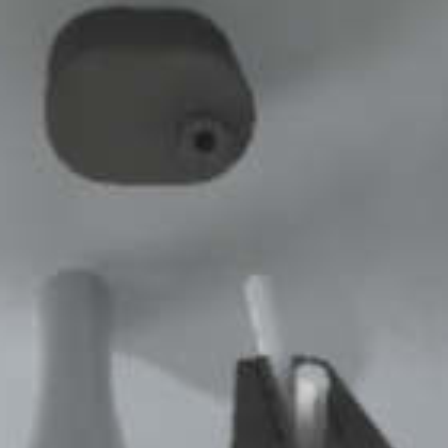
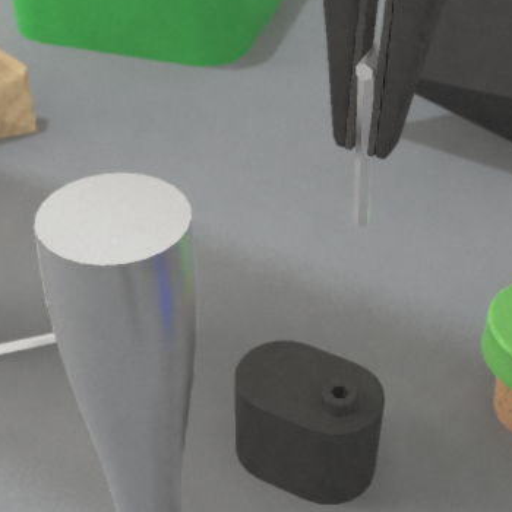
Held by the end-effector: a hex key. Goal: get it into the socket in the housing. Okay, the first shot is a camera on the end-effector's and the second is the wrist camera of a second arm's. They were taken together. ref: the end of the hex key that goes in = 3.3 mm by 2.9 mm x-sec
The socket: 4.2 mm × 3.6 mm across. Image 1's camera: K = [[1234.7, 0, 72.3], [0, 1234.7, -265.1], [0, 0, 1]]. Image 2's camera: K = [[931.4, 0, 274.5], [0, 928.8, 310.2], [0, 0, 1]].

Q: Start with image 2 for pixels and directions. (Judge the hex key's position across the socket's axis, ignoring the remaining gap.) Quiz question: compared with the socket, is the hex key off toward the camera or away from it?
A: Toward it
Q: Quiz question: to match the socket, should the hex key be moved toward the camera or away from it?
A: Away from it
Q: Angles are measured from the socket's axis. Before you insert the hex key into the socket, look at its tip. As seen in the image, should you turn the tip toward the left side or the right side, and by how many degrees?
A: The left side, 2 degrees
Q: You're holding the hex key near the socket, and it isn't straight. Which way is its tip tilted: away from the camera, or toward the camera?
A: away
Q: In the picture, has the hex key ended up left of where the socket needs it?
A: No
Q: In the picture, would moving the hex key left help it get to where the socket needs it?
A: Yes
